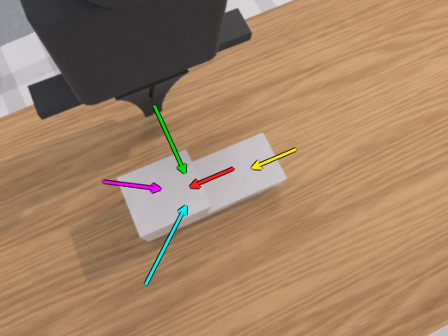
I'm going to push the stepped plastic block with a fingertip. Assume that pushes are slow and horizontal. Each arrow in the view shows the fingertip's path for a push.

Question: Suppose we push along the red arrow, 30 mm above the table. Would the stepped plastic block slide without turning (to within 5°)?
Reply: Yes.
